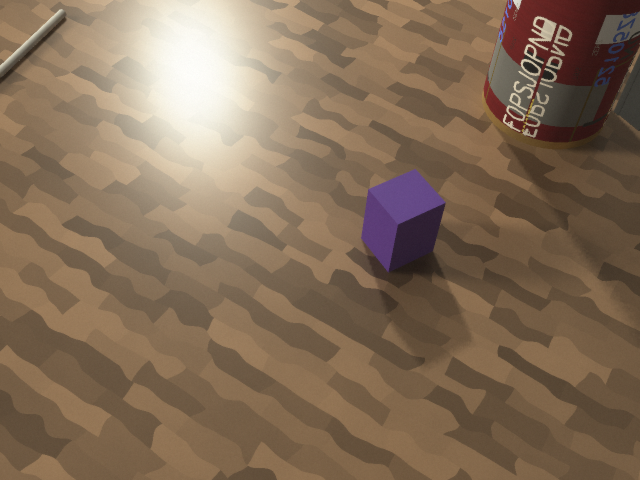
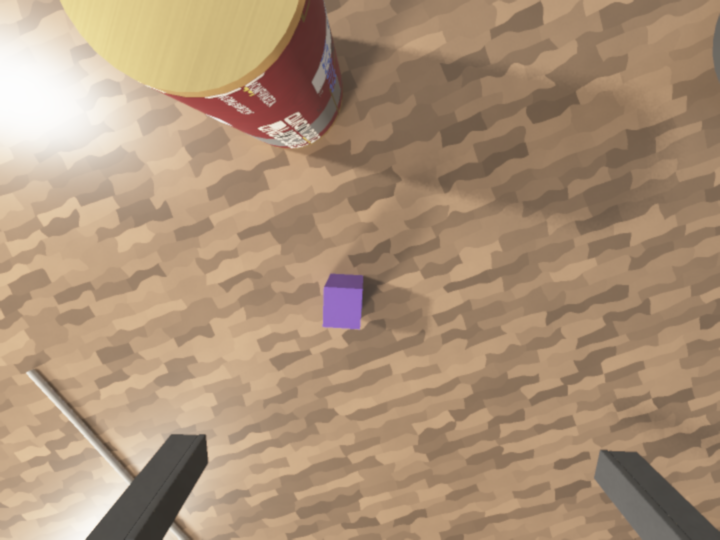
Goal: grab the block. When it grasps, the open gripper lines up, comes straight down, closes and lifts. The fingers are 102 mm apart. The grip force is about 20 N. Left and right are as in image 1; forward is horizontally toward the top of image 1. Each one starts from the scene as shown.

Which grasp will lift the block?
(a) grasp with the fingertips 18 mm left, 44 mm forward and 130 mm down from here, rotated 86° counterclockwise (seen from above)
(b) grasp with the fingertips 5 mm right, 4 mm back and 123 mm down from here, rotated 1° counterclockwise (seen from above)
(b)

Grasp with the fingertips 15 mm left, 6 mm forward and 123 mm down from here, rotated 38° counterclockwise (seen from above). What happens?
It slips out as the fingers close.

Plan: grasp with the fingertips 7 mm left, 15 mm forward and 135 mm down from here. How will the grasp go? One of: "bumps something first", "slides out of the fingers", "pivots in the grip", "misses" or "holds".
holds

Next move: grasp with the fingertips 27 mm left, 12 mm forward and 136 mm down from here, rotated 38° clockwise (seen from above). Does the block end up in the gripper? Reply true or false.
false

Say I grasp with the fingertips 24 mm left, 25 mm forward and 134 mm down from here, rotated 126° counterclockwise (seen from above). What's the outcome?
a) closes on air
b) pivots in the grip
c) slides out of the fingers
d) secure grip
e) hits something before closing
c

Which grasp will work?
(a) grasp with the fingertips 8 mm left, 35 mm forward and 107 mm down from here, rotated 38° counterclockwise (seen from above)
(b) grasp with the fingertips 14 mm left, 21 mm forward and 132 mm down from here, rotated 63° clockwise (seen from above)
(b)
